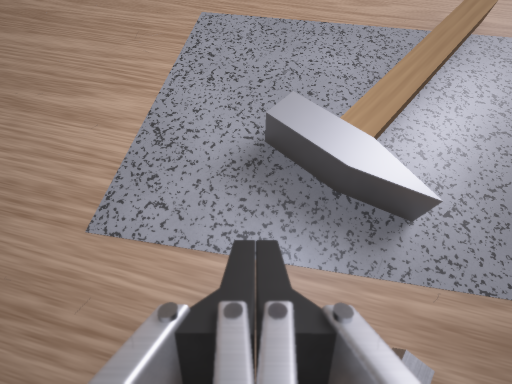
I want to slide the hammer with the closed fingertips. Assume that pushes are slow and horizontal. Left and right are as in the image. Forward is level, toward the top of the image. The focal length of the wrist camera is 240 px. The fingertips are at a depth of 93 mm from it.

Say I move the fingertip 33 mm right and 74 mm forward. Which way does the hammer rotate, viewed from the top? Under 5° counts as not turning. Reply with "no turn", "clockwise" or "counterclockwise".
clockwise

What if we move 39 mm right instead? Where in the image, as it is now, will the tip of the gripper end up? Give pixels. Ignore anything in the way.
(357, 266)
